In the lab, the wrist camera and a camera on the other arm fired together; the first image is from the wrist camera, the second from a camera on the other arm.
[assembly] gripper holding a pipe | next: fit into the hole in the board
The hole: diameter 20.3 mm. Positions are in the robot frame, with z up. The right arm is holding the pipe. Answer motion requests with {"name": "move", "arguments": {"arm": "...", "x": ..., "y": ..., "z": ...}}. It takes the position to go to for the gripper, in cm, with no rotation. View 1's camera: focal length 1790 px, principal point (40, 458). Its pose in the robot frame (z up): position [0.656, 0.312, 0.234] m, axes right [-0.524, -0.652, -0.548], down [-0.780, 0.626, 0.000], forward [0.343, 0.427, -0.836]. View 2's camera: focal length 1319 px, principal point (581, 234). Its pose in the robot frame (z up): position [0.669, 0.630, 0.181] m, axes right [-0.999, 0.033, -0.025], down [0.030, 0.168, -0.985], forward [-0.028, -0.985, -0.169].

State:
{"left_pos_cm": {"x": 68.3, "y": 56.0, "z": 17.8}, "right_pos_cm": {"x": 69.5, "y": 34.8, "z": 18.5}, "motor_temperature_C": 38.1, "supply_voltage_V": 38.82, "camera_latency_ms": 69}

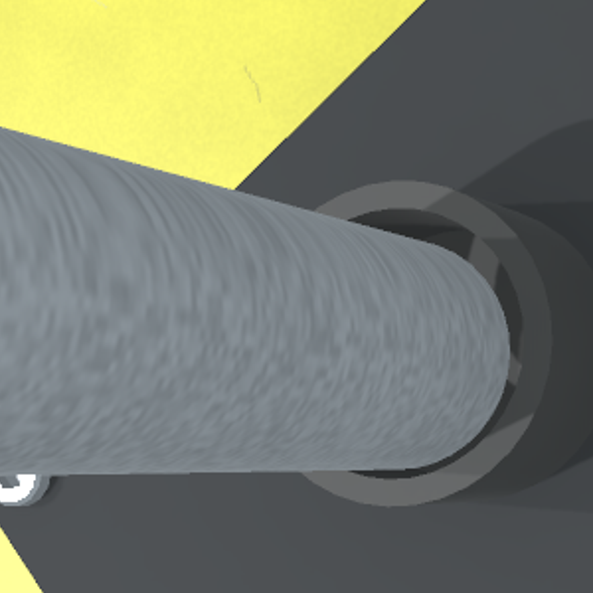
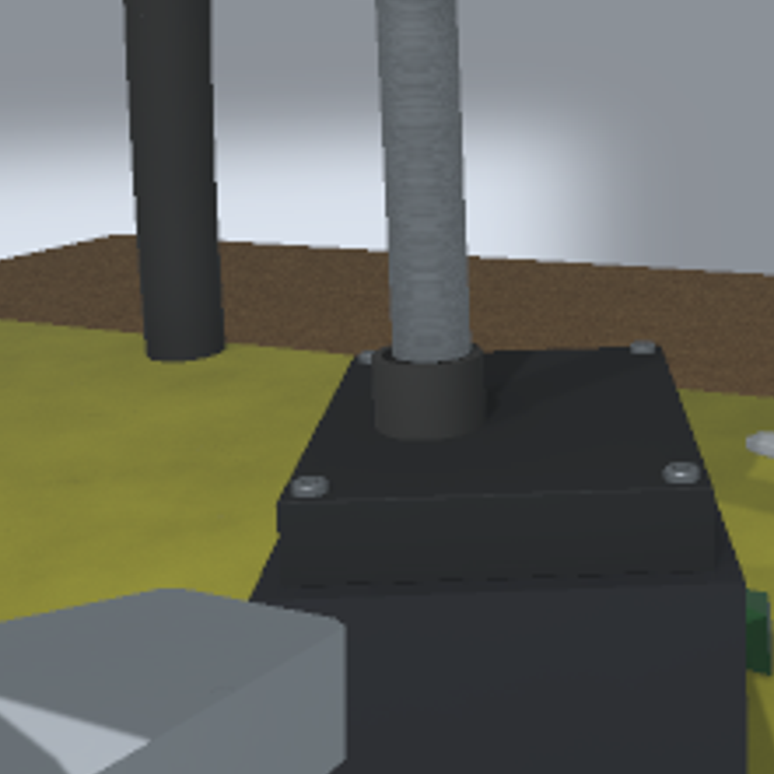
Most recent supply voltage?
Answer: 38.82 V
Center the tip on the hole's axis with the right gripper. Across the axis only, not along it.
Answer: {"name": "move", "arguments": {"arm": "right", "x": 69.6, "y": 34.8, "z": 18.5}}
